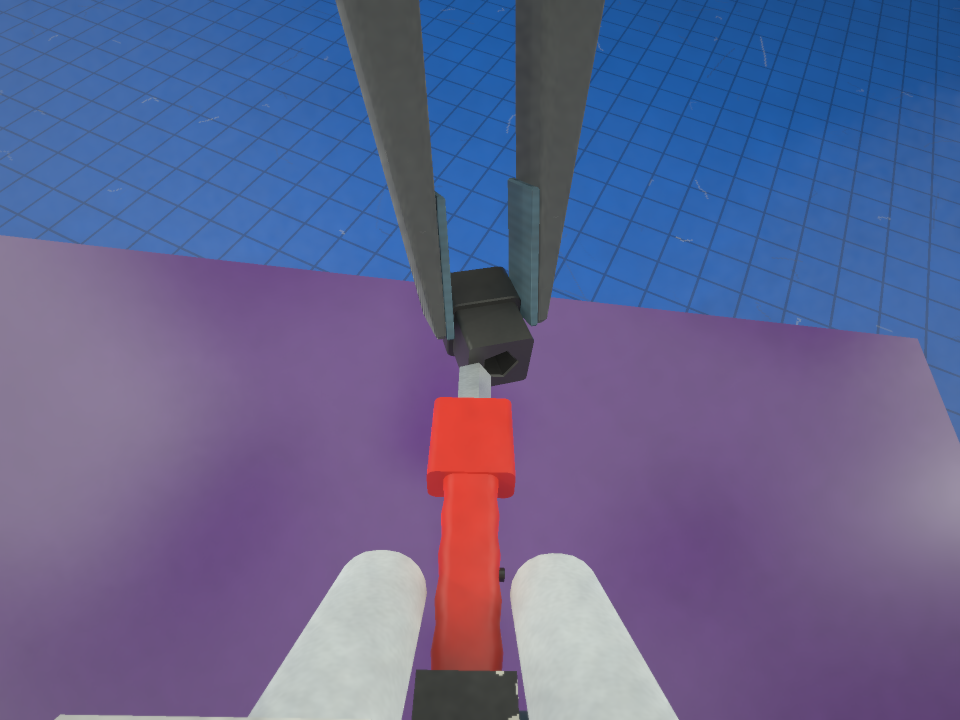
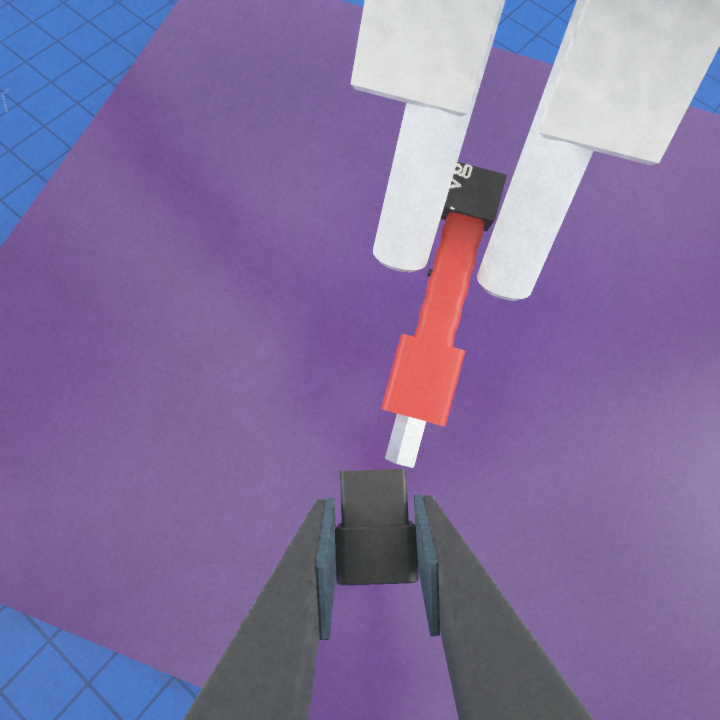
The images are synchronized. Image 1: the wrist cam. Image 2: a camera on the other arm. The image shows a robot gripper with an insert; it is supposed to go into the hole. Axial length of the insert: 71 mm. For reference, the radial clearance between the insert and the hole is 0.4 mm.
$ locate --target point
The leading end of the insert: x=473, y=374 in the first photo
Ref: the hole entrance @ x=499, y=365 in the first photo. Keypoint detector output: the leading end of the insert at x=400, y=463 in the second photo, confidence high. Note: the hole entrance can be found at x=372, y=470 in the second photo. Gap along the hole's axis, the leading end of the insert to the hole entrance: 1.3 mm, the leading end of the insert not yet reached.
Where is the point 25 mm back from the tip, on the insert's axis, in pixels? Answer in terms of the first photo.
x=471, y=465

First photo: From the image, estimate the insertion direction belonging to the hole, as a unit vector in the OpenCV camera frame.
[-0.29, -0.73, 0.62]

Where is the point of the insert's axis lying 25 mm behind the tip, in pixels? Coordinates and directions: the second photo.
x=427, y=360

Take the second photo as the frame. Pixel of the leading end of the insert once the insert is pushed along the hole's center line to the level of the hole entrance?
x=400, y=469

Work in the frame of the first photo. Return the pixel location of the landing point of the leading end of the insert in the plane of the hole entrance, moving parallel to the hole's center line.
x=471, y=369

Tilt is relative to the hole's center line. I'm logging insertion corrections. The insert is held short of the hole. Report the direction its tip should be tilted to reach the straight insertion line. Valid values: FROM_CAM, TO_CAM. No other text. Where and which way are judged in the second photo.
TO_CAM

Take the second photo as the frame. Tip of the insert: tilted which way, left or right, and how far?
18° to the left

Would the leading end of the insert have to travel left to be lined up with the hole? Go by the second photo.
yes

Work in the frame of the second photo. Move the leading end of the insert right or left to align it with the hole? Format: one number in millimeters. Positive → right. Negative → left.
-6.5

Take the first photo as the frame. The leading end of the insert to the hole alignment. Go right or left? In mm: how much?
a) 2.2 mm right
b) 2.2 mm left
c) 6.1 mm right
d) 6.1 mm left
c

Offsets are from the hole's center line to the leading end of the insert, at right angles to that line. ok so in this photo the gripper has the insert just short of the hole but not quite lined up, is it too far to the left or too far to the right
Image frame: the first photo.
too far to the left

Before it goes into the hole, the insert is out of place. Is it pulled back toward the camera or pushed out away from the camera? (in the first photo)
Pulled back

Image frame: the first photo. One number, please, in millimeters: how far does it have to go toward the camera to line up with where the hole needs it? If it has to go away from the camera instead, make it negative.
-2.2 mm
